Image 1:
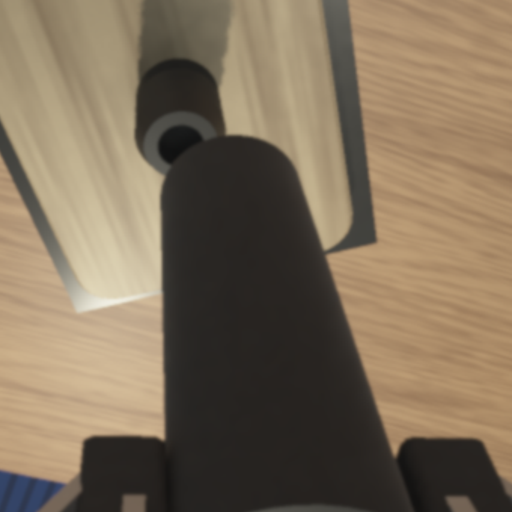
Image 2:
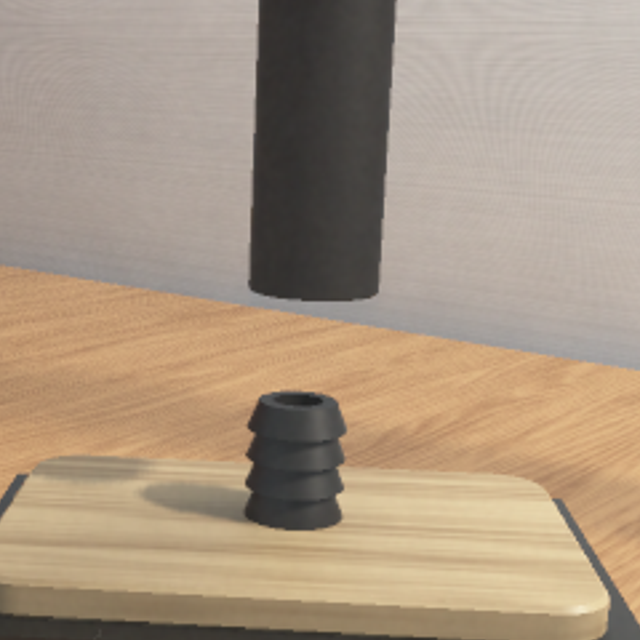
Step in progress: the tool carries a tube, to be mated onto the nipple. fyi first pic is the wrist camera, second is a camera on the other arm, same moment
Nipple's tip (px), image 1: [180, 146]
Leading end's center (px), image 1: [229, 197]
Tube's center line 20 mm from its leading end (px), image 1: [246, 293]
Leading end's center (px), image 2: [313, 290]
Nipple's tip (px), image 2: [298, 400]
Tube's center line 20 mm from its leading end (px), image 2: [320, 150]
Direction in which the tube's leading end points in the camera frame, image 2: [-0.02, 0.97, 0.25]
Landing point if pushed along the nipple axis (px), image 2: [308, 391]
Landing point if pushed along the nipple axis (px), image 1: [220, 145]

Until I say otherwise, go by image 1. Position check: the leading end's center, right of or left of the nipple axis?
Right

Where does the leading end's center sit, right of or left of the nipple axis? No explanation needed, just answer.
Right

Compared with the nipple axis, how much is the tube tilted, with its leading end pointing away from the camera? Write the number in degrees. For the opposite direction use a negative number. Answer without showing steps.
0.0
